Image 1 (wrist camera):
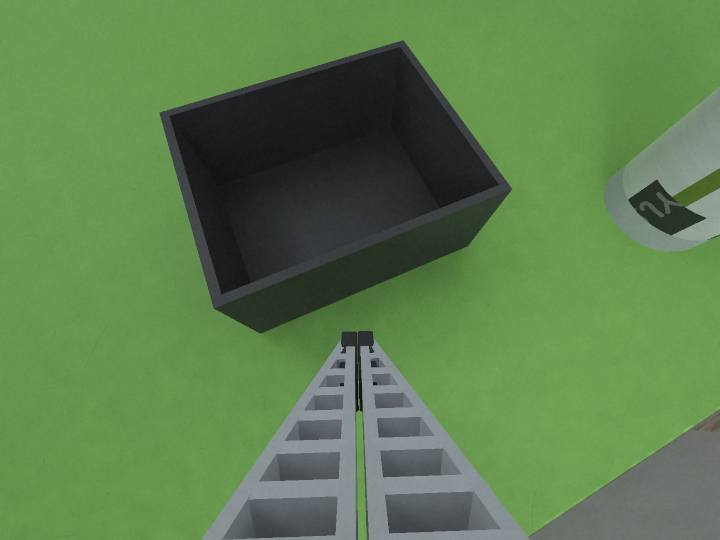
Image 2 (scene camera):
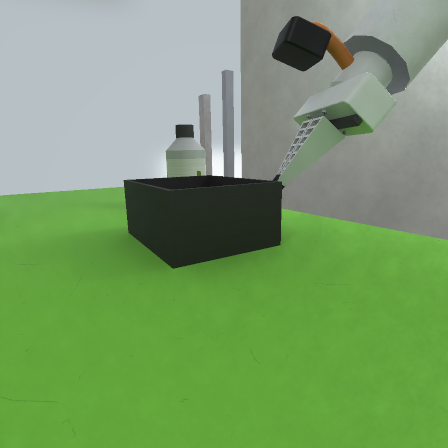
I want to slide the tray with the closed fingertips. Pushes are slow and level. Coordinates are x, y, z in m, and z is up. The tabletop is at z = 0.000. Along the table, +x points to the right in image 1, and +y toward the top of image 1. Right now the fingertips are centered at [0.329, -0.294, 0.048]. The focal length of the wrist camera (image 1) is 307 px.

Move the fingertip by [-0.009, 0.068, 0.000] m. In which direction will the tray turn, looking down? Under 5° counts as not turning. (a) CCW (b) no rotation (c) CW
b
